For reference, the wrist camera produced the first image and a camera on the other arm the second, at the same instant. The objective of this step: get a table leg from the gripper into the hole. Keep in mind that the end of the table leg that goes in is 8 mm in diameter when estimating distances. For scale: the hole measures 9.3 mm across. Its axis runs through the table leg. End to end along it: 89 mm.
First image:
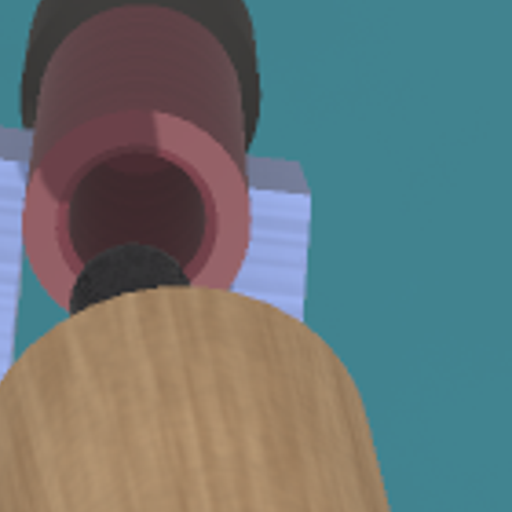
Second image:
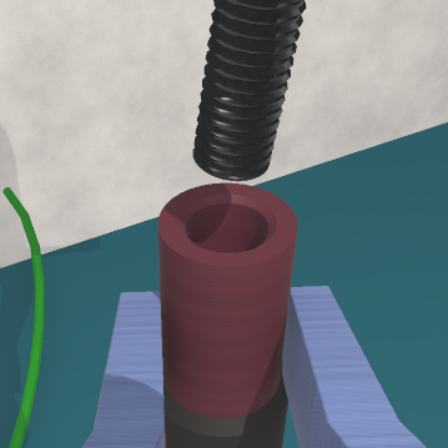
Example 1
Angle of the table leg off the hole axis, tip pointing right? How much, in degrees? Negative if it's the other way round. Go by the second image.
-6.7

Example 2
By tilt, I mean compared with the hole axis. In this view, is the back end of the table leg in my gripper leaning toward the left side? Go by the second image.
No

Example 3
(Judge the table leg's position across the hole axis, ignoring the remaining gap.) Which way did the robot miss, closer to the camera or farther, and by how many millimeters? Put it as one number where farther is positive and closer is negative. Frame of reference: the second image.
-1.6 mm

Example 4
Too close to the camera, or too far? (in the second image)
Too close.

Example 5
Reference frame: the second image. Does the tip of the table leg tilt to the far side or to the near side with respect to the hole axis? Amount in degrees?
far side, 0.9°

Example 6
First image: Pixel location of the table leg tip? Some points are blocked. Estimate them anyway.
[130, 299]

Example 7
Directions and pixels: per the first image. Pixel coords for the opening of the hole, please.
[136, 225]

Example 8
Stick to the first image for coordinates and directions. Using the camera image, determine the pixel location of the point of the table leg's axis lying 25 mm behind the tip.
[174, 491]

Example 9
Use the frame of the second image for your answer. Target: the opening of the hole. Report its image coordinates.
[227, 222]

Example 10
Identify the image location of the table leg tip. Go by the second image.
[230, 160]

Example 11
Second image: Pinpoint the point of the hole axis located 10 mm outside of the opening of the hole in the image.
[231, 141]

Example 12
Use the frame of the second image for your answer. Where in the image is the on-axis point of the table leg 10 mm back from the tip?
[247, 67]

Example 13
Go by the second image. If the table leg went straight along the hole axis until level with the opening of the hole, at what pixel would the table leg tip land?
[227, 231]

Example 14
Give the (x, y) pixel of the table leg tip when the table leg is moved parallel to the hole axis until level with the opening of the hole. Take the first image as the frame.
[131, 248]

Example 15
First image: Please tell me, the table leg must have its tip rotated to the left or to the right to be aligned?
To the right.

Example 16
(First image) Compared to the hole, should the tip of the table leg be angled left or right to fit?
Right.
